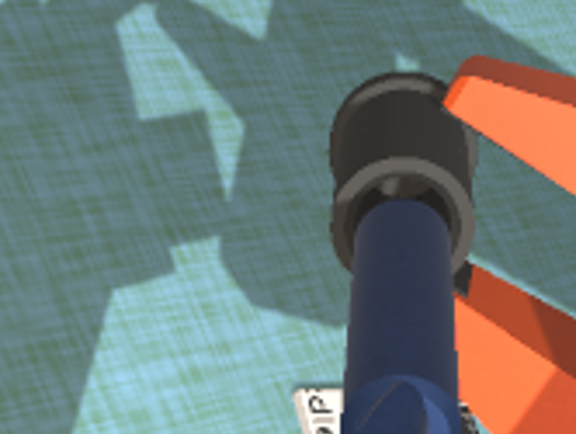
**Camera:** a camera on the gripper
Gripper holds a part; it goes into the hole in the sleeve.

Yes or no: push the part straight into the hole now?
Yes. It's lined up and straight, so slide it straight in.
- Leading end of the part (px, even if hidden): (402, 241)
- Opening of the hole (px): (402, 227)
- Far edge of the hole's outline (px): (402, 273)
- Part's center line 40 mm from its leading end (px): (401, 386)
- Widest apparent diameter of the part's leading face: 77 px
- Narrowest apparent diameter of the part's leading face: 72 px
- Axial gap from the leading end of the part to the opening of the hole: 4.6 mm
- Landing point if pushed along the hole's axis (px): (402, 227)
